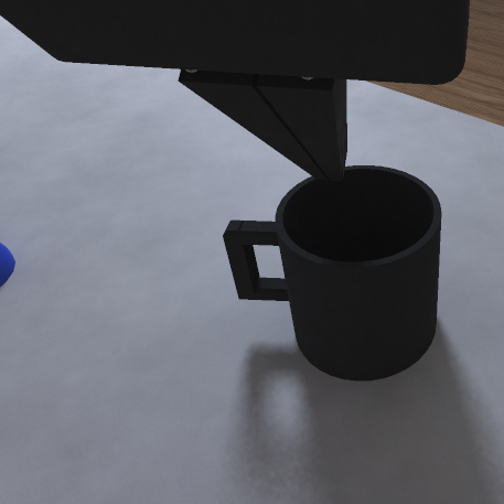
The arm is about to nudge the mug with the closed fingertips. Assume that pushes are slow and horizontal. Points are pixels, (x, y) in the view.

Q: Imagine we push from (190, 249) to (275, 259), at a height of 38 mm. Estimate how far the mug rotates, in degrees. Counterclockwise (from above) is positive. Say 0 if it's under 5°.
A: 0

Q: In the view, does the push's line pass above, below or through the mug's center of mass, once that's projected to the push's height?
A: Through it

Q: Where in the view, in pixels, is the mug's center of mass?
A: (352, 278)

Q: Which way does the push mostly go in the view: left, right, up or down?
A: right
